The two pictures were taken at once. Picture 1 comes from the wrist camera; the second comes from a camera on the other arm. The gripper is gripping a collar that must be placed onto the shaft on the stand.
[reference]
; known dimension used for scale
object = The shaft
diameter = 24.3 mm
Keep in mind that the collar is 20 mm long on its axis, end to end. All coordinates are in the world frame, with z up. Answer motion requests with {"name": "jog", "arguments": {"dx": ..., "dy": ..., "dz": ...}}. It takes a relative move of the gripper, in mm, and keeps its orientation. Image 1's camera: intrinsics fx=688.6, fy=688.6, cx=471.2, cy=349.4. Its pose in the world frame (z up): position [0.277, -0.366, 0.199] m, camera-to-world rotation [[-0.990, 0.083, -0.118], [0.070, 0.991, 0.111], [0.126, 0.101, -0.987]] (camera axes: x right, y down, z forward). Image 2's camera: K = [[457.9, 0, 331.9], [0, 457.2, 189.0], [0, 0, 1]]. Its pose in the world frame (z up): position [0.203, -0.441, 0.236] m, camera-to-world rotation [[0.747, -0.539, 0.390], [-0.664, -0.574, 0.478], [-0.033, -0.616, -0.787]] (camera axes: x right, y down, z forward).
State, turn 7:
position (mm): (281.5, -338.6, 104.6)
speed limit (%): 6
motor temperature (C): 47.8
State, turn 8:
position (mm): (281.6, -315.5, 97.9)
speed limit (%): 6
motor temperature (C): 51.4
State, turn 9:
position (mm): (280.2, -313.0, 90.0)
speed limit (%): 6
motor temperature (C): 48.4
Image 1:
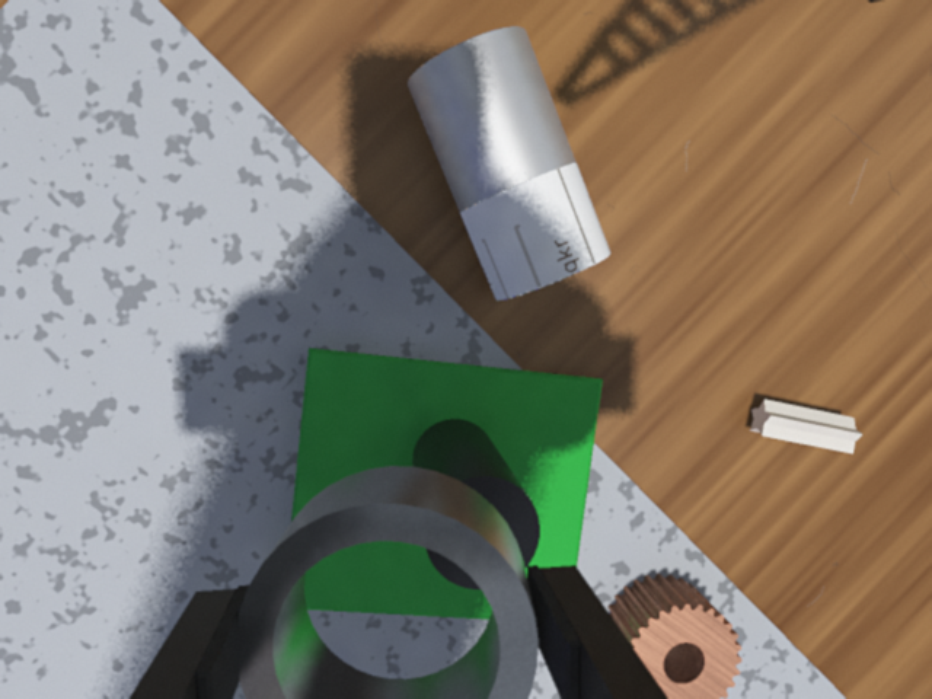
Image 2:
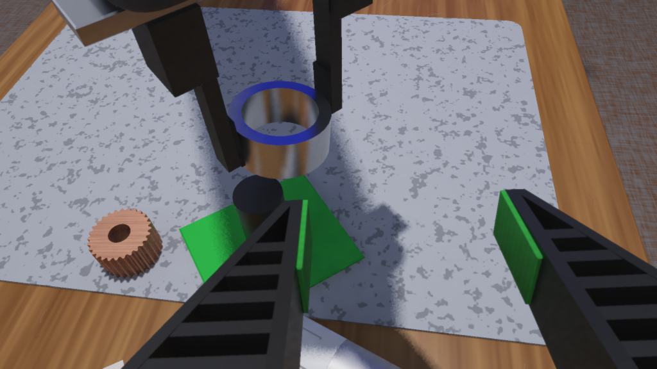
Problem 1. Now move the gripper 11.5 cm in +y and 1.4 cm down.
{"name": "jog", "arguments": {"dx": 0.0, "dy": 115.0, "dz": -14.0}}
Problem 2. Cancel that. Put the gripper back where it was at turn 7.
{"name": "jog", "arguments": {"dx": 1.3, "dy": -25.6, "dz": 14.6}}
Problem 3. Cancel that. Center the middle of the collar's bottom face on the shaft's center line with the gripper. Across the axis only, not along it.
{"name": "jog", "arguments": {"dx": -17.7, "dy": 0.1, "dz": 0.0}}
